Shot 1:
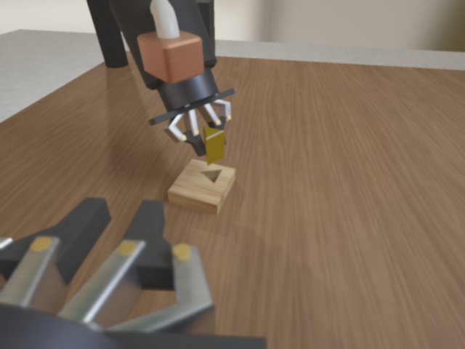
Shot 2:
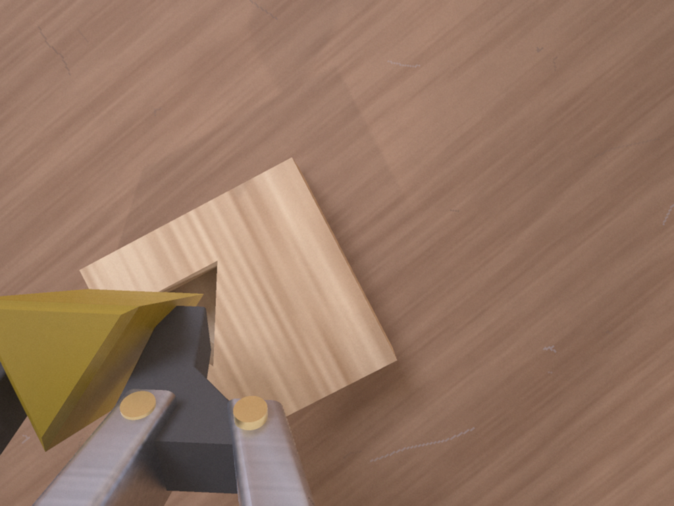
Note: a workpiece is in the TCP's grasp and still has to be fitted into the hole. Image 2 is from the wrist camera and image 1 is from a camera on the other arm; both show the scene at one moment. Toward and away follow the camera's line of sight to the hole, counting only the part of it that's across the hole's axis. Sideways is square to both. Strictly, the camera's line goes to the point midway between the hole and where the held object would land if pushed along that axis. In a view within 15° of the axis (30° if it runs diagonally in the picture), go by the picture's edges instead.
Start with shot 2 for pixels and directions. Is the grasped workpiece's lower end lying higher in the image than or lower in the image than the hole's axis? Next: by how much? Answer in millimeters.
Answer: Higher, 0.6 mm
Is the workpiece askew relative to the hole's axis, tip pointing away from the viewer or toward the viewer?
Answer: Away
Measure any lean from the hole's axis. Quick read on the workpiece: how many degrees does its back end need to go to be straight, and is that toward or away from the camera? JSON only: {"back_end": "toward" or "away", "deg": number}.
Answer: {"back_end": "away", "deg": 3}
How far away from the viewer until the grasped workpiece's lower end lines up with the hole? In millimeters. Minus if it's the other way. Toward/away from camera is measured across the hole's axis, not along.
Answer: -0.2
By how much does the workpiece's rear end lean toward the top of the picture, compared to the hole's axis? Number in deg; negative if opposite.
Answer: 2
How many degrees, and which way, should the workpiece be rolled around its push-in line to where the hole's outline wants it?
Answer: 30° counterclockwise.
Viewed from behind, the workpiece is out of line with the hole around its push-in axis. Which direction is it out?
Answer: Clockwise
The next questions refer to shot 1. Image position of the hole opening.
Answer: (212, 174)
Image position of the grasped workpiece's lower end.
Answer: (212, 159)
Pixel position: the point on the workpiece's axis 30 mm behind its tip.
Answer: (211, 137)
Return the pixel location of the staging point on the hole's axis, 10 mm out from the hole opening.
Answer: (212, 168)
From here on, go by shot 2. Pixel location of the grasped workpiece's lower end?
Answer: (146, 324)
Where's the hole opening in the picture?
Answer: (185, 312)
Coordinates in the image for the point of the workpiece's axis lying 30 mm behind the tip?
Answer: (72, 345)
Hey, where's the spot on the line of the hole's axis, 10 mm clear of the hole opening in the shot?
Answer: (171, 317)
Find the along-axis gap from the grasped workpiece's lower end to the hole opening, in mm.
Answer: 23.3 mm
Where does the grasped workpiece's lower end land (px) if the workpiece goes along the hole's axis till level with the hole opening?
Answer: (183, 310)
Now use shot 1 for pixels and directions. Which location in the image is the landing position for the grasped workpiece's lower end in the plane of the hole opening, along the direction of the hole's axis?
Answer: (212, 174)
